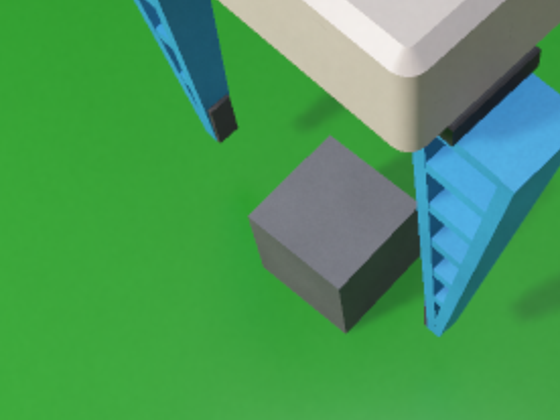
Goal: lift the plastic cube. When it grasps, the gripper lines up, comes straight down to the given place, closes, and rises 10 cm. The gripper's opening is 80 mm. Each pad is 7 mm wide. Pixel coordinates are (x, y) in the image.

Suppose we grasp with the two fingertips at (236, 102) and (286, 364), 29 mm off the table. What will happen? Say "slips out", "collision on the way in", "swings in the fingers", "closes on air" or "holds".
slips out
